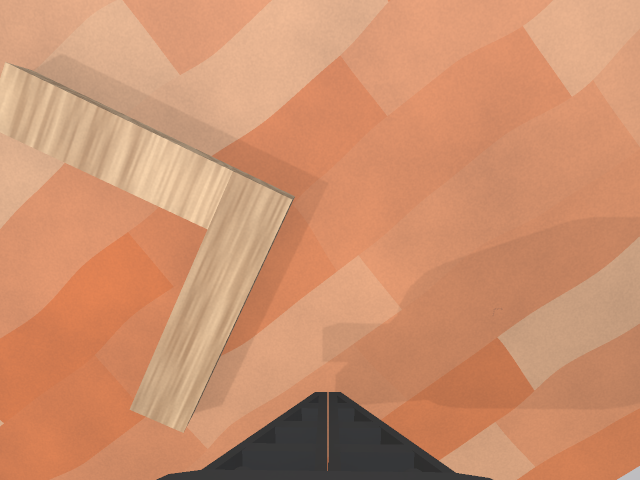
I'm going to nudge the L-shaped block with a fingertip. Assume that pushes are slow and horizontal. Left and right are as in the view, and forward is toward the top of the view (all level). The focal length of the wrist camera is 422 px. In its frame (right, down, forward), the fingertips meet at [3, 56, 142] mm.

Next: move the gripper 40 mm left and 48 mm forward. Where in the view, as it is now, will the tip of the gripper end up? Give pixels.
[202, 268]

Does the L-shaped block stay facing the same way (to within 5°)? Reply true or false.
true
